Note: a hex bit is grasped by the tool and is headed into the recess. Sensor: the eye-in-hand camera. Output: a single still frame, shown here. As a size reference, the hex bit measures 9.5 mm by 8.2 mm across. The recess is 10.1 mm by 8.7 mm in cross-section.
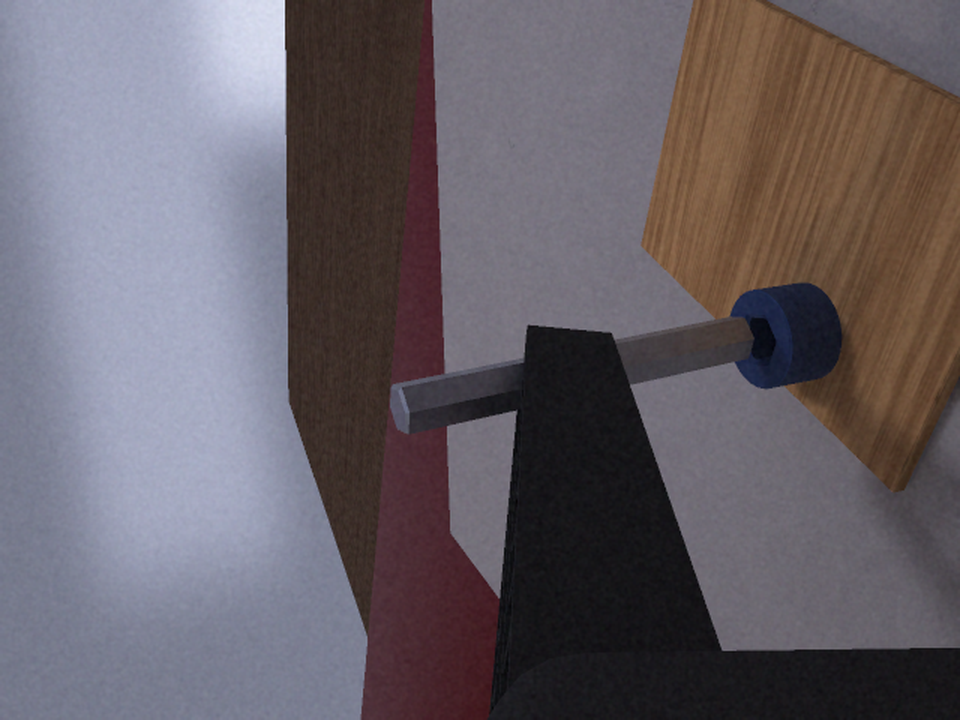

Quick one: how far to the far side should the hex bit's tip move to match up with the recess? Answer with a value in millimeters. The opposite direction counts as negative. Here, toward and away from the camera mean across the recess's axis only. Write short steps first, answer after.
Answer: Leading end at (741, 337), recess at (757, 339)
Gap along the axis ≈ 4.1 mm
Pushed straight in, it lands at (758, 334)
Its miss has a component of 1.8 px to the near side
Scale that way ≈ 3.09 px/mm
Offset = 1.8 / 3.09 = 0.6 mm
Answer: 0.6
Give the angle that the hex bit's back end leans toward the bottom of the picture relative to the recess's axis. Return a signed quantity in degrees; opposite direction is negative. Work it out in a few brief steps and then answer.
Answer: Leading end at (741, 337)
50 mm back along its center line: (517, 384)
If it were straight, that would be at (513, 376)
The difference has a component of 8.7 px toward the bottom of the picture
At about 5.53 px/mm, that's 8.7 / 5.53 = 1.6 mm
Its back end leans asin(1.6 / 50) = 2° that way, so its leading end points toward the top of the picture
Answer: 2
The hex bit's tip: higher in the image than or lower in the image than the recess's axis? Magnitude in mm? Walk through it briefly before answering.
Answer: Leading end at (741, 337), recess at (757, 339)
Gap along the axis ≈ 4.1 mm
Pushed straight in, it lands at (758, 334)
Its miss has a component of 5.6 px toward the top of the picture
Scale that way ≈ 4.96 px/mm
Offset = 5.6 / 4.96 = 1.1 mm
Answer: 1.1 mm higher
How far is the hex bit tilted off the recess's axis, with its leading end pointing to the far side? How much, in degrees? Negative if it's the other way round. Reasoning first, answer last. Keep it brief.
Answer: If it were straight, the hex bit would be seen about 54° from end-on
It's seen about 53° from end-on
Its back end leans 54 - 53 = 1° to the near side, so its leading end points to the far side
Answer: 1
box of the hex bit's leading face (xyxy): [728, 319, 754, 355]
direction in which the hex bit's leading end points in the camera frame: [0.91, -0.18, 0.38]
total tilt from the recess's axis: 2°
